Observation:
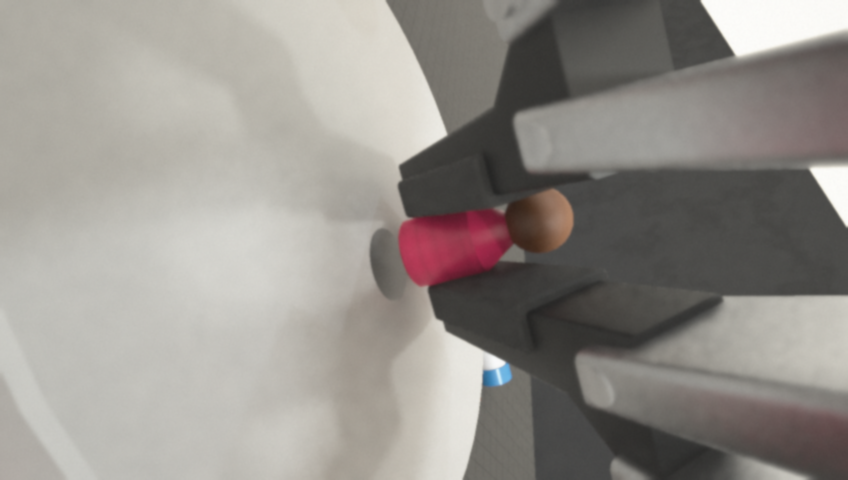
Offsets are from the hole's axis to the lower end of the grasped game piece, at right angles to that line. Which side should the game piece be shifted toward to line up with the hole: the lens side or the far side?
the lens side
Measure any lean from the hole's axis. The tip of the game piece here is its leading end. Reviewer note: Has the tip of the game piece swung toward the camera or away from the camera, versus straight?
The tip has swung 3.5° toward the camera.
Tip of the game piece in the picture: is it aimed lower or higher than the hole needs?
lower
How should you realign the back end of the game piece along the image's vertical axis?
Tilt it down
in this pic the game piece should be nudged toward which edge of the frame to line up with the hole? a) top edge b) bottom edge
b
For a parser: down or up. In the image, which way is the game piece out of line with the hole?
up
